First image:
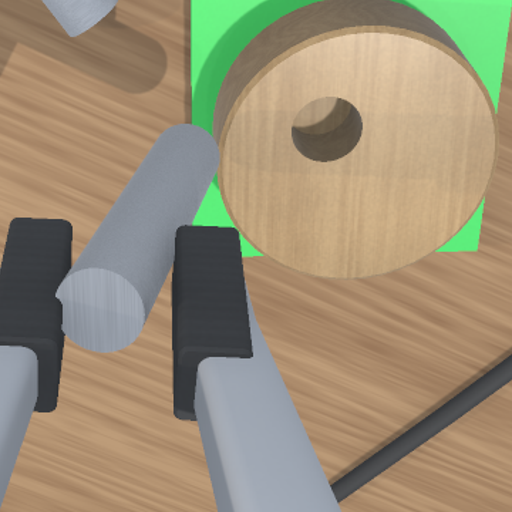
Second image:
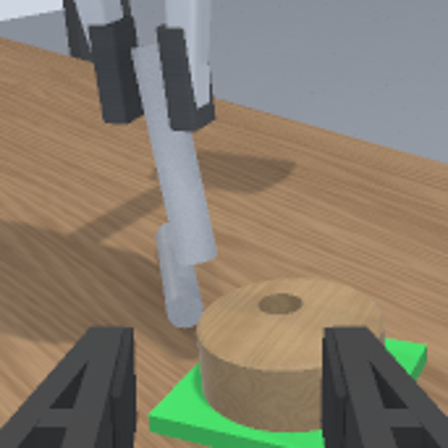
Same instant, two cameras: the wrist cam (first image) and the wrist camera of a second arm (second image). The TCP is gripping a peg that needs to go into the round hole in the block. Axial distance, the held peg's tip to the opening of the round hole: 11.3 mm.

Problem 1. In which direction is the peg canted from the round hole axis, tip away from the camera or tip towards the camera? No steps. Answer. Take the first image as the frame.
away
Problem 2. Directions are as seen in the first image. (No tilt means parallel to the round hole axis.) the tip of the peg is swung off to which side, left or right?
right
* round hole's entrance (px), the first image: [326, 129]
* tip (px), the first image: [186, 156]
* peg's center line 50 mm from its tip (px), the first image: [129, 256]
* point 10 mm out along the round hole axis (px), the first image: [333, 150]
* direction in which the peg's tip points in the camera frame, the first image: [0.27, -0.42, 0.86]
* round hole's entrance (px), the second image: [280, 304]
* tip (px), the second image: [197, 258]
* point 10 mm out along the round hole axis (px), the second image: [278, 274]
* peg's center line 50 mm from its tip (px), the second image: [164, 106]
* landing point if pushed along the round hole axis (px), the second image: [200, 290]
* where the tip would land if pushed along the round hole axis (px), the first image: [184, 133]
